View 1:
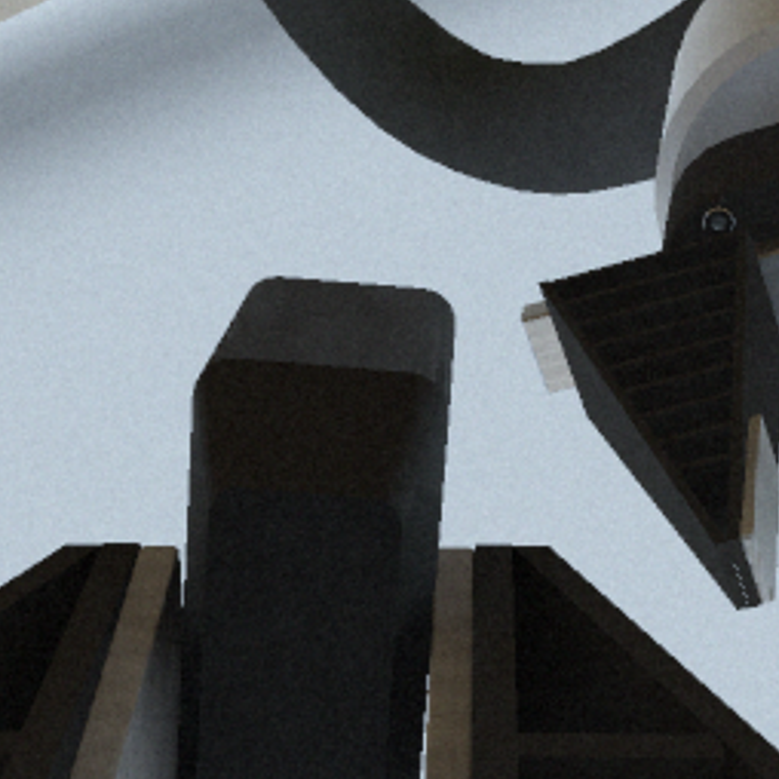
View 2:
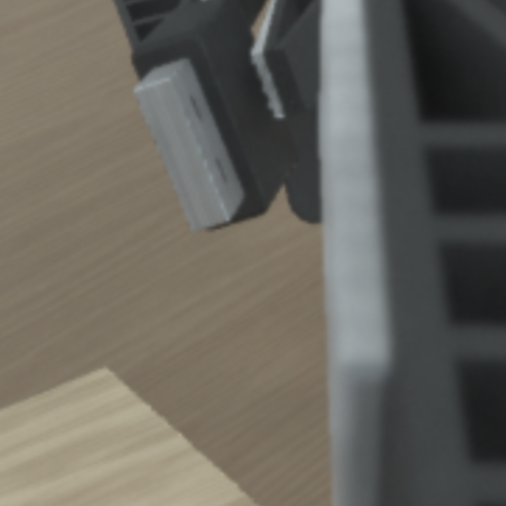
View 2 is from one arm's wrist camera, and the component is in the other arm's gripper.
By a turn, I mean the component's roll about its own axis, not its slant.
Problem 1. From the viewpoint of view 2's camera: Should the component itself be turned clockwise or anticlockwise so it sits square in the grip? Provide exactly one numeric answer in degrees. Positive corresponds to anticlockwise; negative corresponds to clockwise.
-4.5
